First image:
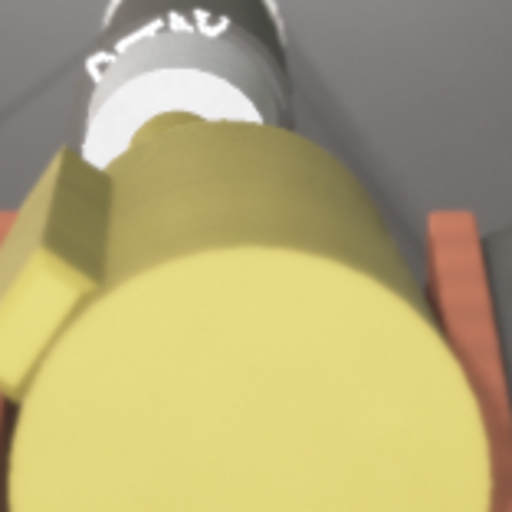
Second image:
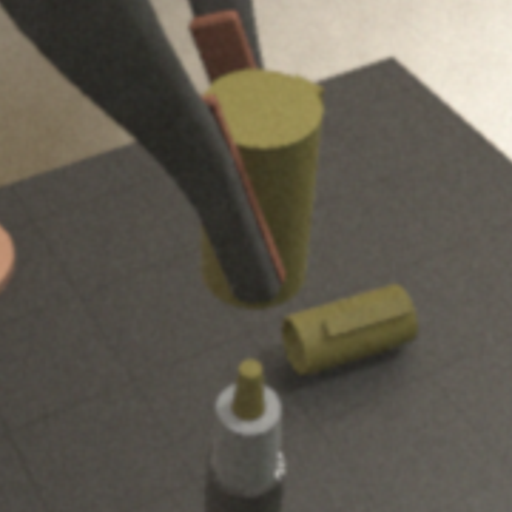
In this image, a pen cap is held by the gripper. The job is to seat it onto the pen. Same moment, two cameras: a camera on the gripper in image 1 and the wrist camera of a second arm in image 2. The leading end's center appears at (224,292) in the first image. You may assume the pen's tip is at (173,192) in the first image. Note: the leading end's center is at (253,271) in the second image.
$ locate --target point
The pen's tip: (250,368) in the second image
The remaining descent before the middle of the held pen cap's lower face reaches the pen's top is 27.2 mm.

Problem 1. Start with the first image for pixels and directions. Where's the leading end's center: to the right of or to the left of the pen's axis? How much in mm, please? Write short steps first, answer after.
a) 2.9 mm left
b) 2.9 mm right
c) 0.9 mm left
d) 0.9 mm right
Leading end at (224,292), pen at (173,192)
Gap along the axis ≈ 27.2 mm
Pushed straight on, it lands at (225,195)
Its miss has a component of 51.5 px to the right
Scale that way ≈ 17.65 px/mm
Offset = 51.5 / 17.65 = 2.9 mm
Answer: b
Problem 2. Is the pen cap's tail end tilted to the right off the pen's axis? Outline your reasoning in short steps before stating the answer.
Leading end at (224,292)
30 mm back along its center line: (248,468)
If it were straight, that would be at (222,469)
The difference has a component of 25.6 px to the right
At about 28.94 px/mm, that's 25.6 / 28.94 = 0.9 mm
Its tail end leans asin(0.9 / 30) = 2° that way, so its leading end points to the left
Answer: Yes
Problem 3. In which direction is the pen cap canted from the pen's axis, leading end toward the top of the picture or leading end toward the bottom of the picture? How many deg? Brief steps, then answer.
Leading end at (224,292)
30 mm back along its center line: (248,468)
If it were straight, that would be at (222,469)
The difference has a component of 0.5 px toward the top of the picture
At about 28.67 px/mm, that's 0.5 / 28.67 = 0.0 mm
Its tail end leans asin(0.0 / 30) = 0° that way
Answer: 0 deg
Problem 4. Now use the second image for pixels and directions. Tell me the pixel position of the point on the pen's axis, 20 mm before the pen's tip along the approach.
(254,289)
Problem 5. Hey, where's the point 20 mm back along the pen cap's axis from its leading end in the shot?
(257,175)
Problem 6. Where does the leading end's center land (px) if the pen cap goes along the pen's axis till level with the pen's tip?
(247,381)
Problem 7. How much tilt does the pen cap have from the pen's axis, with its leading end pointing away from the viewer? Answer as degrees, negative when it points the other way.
2
